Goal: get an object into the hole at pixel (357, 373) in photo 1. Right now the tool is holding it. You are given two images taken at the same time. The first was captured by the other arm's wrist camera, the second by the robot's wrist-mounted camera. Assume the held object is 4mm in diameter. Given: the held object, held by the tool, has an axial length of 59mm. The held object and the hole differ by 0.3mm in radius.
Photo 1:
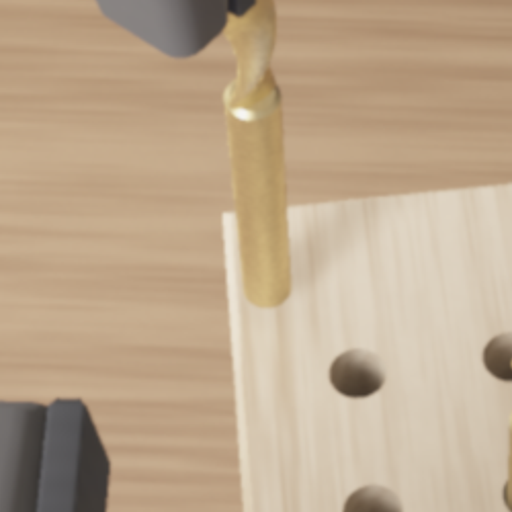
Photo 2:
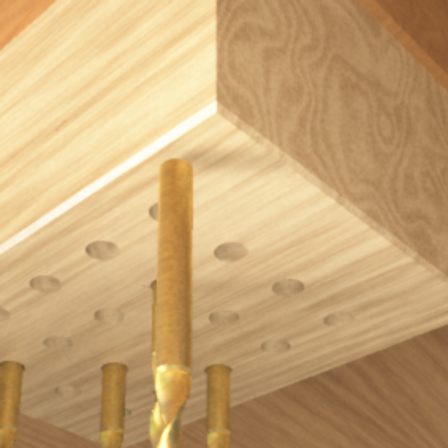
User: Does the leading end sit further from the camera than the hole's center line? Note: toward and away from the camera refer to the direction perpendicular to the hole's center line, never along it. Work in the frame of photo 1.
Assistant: Yes

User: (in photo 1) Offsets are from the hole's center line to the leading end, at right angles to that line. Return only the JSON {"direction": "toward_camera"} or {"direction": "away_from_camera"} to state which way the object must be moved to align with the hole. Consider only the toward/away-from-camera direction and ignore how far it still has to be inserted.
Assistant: {"direction": "toward_camera"}

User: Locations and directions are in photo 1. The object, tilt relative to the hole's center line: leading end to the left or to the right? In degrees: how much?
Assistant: Left, 2°

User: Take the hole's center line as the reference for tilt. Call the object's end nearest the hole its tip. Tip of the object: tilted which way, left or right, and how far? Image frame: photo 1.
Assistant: 2° to the left

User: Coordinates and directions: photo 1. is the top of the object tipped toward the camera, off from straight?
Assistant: yes

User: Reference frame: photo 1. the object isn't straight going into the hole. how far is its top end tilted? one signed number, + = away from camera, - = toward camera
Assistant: -2°
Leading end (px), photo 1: (267, 289)
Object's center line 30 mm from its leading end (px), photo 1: (250, 63)
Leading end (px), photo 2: (176, 166)
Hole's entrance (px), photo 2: (166, 212)
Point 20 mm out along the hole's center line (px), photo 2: (164, 351)
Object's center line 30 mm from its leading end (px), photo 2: (173, 404)
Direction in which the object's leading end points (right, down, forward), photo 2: [0.02, -0.93, 0.36]
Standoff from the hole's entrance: 1 mm
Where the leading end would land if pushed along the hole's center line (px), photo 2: (176, 159)
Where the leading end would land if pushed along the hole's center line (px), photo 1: (268, 297)
